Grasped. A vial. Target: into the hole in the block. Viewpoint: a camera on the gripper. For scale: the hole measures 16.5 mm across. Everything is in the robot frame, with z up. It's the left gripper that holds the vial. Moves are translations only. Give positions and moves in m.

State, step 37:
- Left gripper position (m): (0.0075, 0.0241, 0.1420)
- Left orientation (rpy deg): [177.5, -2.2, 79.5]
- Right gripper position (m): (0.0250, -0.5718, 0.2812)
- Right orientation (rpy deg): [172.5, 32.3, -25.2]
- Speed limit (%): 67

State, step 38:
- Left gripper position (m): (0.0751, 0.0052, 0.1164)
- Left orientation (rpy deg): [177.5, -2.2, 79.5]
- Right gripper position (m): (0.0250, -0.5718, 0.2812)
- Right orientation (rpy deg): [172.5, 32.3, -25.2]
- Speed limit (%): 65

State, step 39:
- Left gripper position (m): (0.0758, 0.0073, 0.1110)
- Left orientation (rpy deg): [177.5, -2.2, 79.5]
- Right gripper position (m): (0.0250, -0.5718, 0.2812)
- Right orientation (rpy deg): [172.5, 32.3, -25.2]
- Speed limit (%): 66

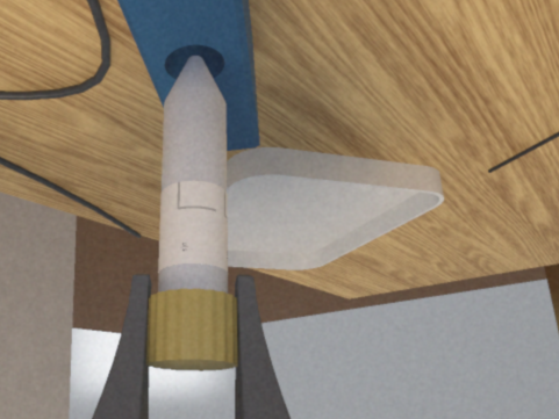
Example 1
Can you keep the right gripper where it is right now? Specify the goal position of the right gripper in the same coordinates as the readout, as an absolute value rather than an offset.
(0.0250, -0.5718, 0.2812)

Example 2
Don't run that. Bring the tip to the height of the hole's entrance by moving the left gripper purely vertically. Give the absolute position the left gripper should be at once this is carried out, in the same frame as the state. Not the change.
(0.0758, 0.0073, 0.1094)

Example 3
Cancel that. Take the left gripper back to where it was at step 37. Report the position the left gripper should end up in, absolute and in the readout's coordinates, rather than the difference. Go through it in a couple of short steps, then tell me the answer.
Now at (0.0758, 0.0073, 0.1110)
Move by (-0.0683, 0.0168, 0.0310)
x: 0.0758 - 0.0683 = 0.0075
y: 0.0073 + 0.0168 = 0.0241
z: 0.1110 + 0.0310 = 0.1420
Final answer: (0.0075, 0.0241, 0.1420)
